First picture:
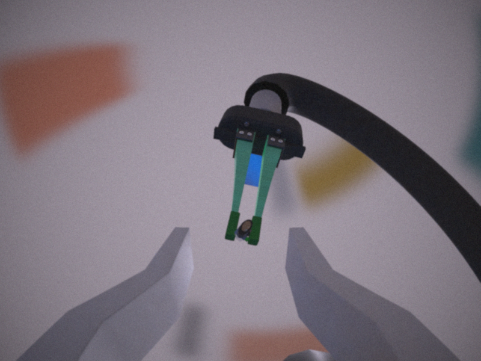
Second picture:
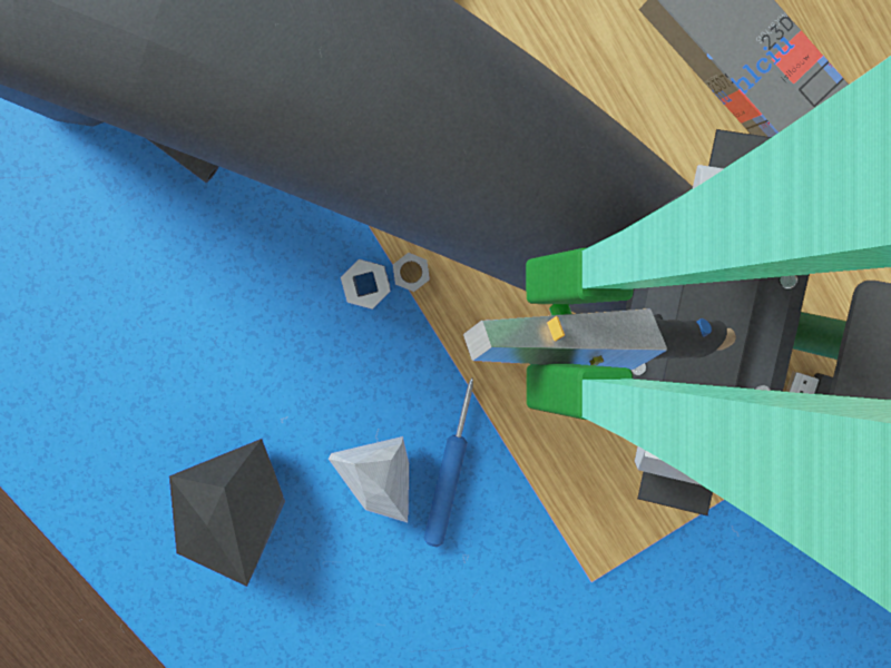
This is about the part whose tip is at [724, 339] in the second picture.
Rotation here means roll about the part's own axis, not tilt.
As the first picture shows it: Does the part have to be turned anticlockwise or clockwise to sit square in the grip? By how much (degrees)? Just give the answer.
anticlockwise, 27 deg
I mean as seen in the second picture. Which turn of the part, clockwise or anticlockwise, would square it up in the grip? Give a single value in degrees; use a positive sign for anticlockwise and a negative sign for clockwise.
-27
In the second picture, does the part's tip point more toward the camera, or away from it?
away
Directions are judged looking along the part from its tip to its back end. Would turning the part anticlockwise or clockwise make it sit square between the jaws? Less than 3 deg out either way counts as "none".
anticlockwise
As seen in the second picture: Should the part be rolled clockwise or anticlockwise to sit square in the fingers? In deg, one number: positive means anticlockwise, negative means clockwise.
-27
